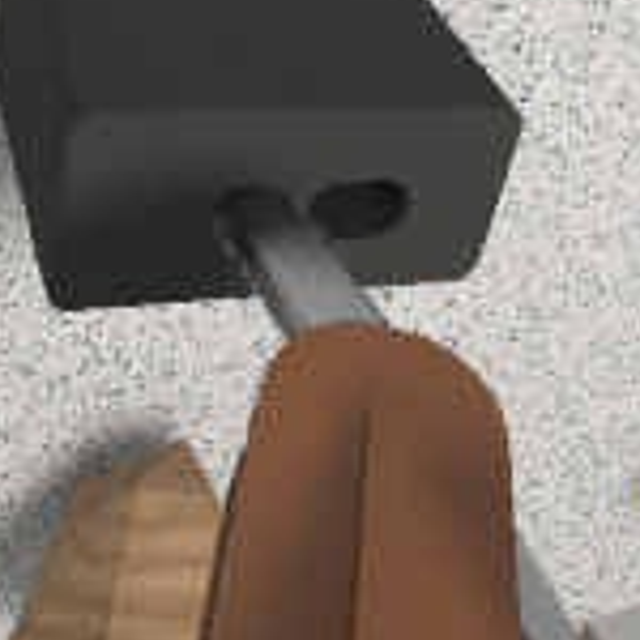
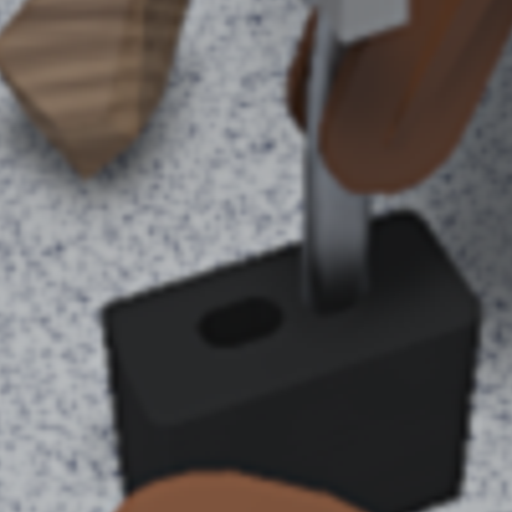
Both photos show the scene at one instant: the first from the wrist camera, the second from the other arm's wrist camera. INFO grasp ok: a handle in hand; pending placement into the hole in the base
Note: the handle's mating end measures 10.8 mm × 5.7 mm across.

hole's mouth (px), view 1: (357, 210)
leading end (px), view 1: (247, 199)
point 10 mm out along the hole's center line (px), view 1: (386, 262)
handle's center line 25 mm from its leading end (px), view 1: (332, 325)
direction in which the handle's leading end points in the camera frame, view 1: [-0.43, -0.40, 0.81]
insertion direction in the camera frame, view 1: [-0.37, -0.49, 0.79]
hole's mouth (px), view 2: (241, 322)
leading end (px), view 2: (334, 304)
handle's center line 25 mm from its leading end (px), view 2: (336, 207)
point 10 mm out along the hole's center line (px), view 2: (239, 280)
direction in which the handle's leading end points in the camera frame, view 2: [0.05, 0.62, 0.78]
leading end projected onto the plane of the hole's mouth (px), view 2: (334, 306)
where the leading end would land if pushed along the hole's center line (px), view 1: (246, 196)
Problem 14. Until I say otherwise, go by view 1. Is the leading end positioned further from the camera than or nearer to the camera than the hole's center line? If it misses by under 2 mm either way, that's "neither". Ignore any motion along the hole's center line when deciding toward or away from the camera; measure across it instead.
nearer
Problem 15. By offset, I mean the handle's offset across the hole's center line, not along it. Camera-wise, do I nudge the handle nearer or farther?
farther
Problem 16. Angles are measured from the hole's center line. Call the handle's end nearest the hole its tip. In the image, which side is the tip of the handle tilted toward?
Left
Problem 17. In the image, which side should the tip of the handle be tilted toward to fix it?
Right
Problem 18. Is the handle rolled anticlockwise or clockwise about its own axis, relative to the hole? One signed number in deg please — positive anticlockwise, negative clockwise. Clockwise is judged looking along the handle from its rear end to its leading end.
0
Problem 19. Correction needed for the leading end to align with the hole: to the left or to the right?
right
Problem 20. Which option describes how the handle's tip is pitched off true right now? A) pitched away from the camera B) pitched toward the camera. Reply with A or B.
A
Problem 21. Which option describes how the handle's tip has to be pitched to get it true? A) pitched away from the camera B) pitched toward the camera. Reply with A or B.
B
